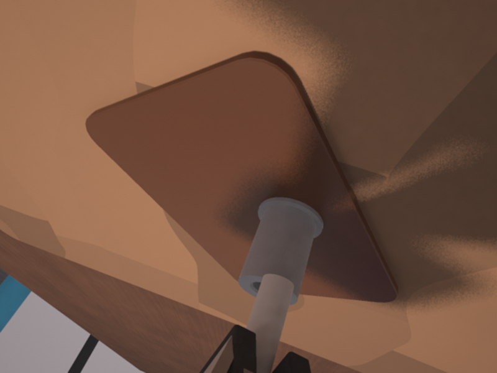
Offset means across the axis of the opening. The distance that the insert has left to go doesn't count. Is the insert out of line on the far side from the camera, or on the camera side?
On the camera side, 12.4 mm.
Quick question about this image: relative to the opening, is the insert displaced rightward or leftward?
It's displaced rightward.
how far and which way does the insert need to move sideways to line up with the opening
2.2 mm left
